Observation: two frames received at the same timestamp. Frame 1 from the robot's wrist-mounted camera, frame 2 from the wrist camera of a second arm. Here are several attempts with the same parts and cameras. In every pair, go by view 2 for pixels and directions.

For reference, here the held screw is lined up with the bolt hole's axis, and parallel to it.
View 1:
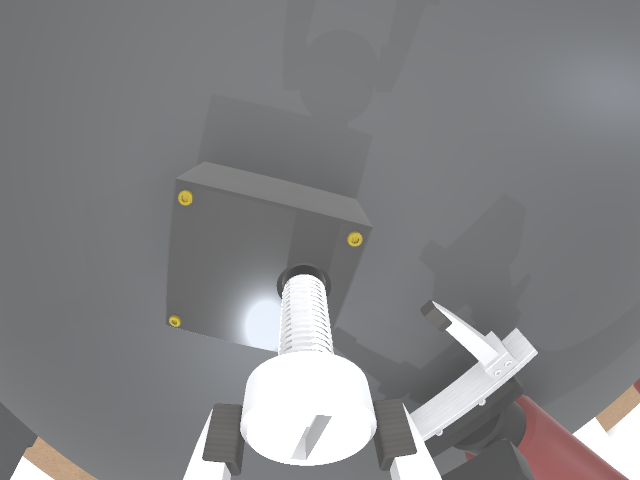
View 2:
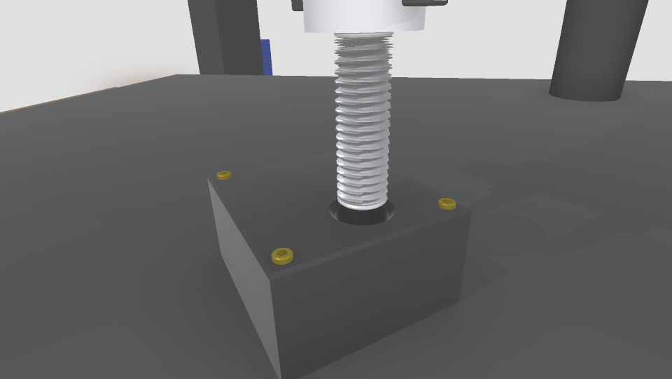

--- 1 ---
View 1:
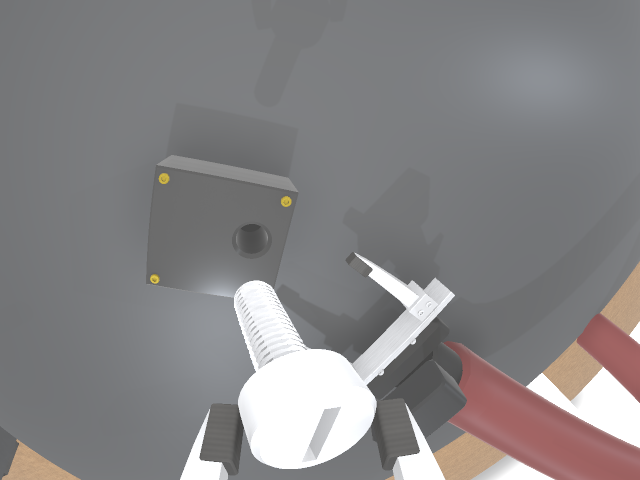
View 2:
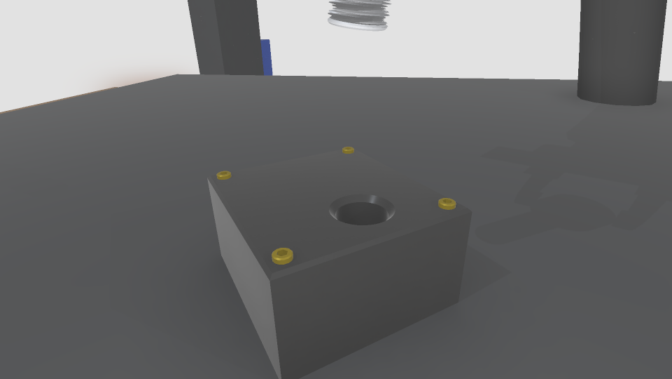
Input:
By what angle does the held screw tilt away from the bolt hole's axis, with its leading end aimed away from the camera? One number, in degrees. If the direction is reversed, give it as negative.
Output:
+6
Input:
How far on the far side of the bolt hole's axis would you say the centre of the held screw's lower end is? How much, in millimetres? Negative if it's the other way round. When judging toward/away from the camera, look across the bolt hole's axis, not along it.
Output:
+0.6
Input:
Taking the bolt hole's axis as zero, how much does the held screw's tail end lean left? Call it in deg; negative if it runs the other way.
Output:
-8

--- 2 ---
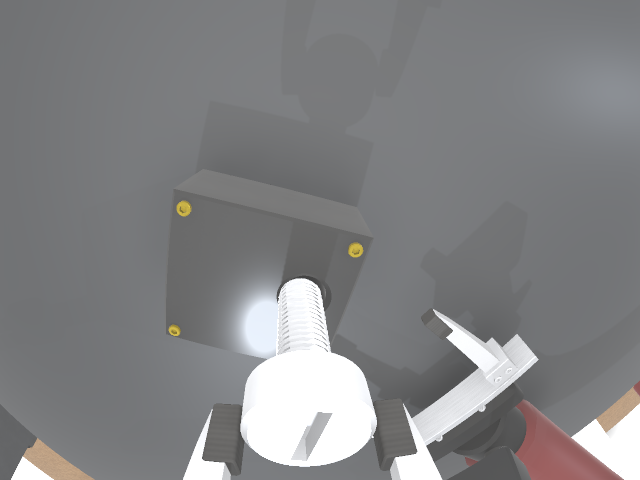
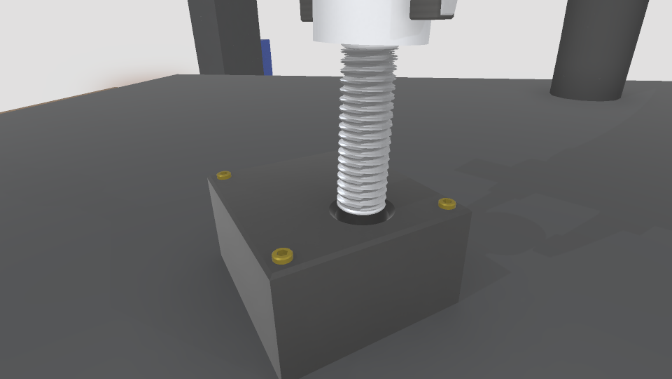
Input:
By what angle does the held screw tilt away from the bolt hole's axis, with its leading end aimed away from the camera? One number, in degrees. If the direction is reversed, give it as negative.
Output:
0
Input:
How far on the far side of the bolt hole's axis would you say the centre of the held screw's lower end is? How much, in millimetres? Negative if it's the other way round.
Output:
+1.9
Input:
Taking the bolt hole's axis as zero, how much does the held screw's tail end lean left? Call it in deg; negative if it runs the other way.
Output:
-2

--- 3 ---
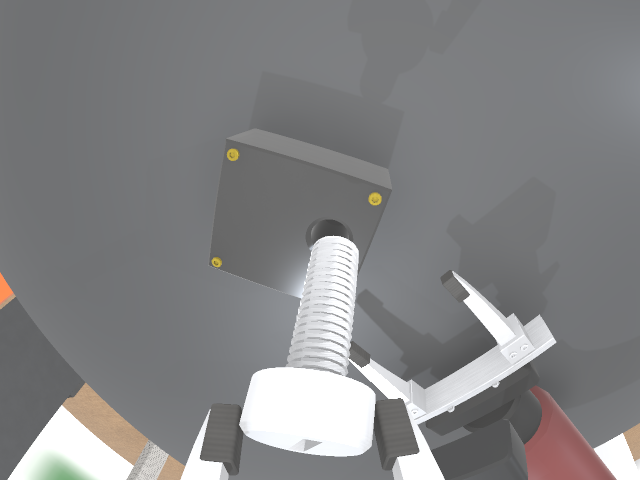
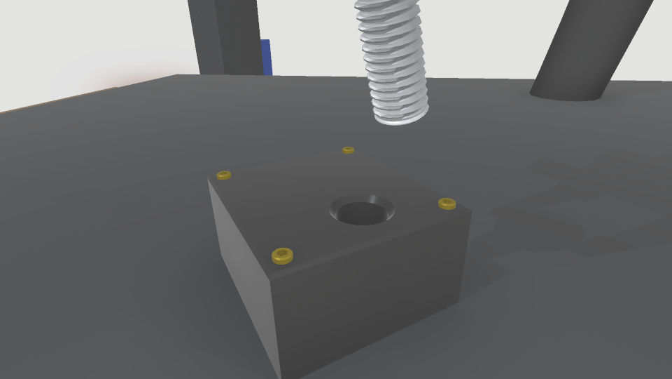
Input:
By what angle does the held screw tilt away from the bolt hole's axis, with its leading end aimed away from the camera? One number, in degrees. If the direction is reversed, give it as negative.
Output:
+14
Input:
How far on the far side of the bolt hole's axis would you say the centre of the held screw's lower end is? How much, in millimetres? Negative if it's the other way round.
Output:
+4.2
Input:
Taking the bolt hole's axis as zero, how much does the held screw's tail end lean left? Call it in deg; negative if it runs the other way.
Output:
+10
